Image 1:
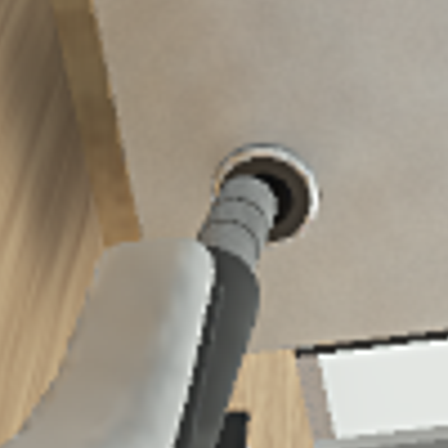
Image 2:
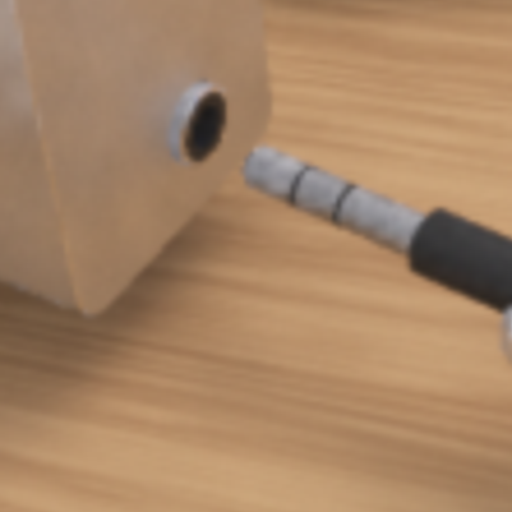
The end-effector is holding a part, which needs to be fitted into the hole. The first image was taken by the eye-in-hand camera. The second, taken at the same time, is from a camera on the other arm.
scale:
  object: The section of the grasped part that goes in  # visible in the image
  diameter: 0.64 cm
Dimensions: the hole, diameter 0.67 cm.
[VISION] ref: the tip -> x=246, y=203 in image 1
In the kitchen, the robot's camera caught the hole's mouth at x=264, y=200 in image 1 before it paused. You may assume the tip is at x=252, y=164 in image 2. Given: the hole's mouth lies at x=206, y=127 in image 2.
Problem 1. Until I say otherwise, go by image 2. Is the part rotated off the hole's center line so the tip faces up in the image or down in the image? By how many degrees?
Up, 4 degrees

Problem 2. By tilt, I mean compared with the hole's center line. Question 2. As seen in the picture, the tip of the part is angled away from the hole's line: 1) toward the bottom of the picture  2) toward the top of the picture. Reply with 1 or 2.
2

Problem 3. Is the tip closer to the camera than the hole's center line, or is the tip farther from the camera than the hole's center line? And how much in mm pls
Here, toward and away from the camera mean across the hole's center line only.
Closer, 2.4 mm

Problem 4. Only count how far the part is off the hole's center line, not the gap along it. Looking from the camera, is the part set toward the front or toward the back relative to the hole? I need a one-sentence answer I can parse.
It is set toward the front.

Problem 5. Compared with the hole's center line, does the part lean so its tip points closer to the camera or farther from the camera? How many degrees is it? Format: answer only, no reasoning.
Farther, 4 degrees

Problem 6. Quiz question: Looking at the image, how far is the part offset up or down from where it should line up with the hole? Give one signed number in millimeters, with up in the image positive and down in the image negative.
-2.9 mm

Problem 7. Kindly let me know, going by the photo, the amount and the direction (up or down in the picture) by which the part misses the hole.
Down, 2.9 mm

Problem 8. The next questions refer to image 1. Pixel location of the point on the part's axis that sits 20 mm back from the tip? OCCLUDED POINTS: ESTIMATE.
x=221, y=261

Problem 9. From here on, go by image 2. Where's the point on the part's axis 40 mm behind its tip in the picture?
x=491, y=268

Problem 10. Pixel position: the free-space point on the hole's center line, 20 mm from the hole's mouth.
x=324, y=166

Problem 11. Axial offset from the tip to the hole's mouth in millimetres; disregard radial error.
10.4 mm

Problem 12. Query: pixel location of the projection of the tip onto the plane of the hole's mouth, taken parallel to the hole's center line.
x=191, y=143

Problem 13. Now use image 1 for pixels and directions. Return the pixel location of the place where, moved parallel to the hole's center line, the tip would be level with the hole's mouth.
x=255, y=169
